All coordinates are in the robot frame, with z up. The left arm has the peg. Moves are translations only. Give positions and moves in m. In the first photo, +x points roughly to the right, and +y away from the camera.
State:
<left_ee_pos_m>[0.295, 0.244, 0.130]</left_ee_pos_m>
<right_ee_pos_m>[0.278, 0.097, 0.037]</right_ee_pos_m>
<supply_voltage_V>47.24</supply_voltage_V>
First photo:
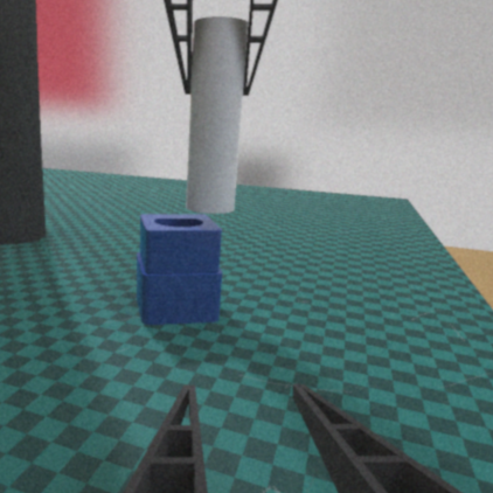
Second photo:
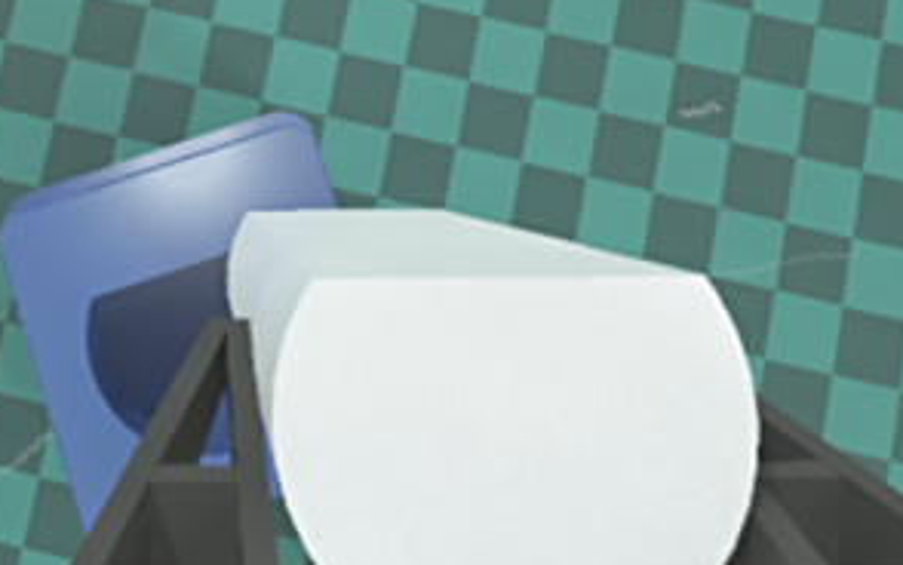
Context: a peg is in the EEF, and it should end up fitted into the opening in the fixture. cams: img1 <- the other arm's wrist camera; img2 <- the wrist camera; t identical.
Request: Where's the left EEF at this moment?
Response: [0.295, 0.244, 0.130]
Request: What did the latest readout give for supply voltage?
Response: 47.24 V
